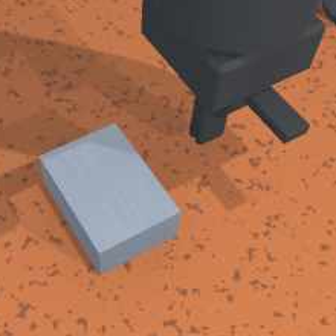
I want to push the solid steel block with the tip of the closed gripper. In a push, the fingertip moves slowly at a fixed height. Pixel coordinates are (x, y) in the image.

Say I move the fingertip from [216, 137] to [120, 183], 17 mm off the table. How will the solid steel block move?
It slides along with almost no turn.
